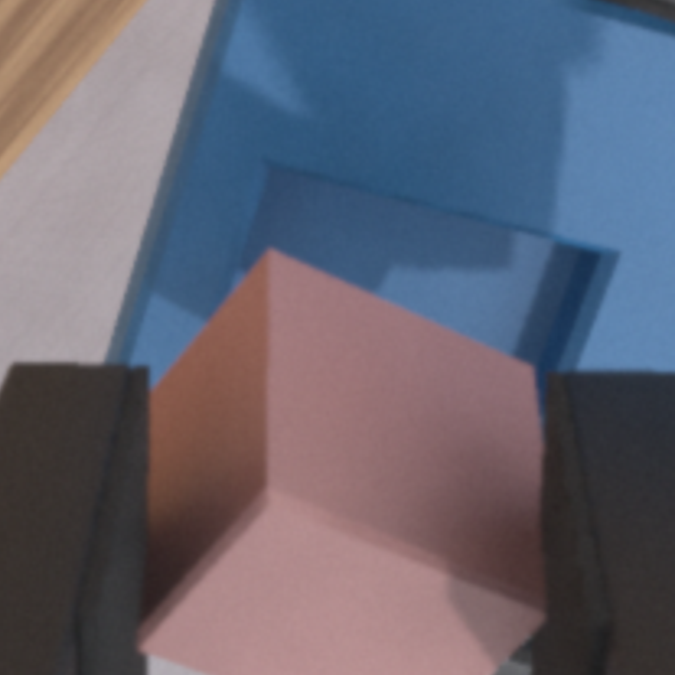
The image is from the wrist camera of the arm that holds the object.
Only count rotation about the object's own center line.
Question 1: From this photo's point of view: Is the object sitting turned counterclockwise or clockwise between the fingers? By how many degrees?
clockwise, 32°
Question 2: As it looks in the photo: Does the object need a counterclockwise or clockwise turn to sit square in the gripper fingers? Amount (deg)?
counterclockwise, 32°
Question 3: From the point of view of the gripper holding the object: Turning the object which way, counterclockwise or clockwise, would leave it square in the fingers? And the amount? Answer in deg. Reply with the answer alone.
counterclockwise, 32°
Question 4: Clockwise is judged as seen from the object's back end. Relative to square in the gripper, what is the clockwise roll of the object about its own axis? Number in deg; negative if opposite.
32
